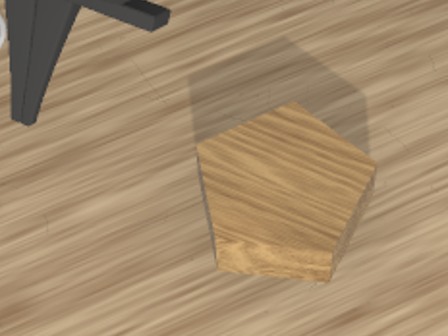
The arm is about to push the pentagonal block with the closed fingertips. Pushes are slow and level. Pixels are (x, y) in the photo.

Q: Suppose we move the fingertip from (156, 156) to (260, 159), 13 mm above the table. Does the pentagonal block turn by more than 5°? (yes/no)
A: yes
